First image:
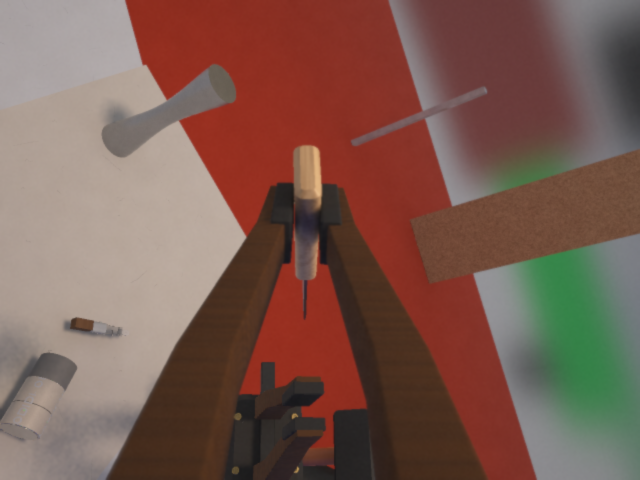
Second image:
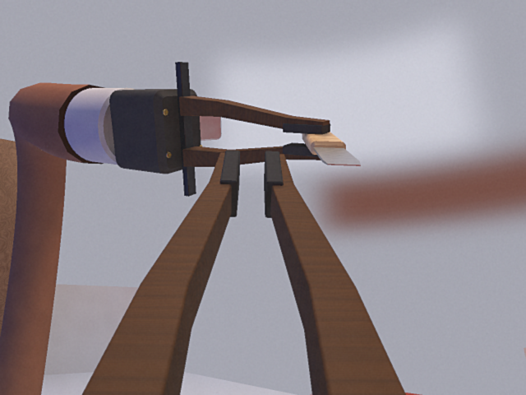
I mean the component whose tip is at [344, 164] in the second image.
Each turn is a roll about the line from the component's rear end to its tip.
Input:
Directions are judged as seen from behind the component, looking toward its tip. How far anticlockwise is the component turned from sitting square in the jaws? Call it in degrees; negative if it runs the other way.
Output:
2.8
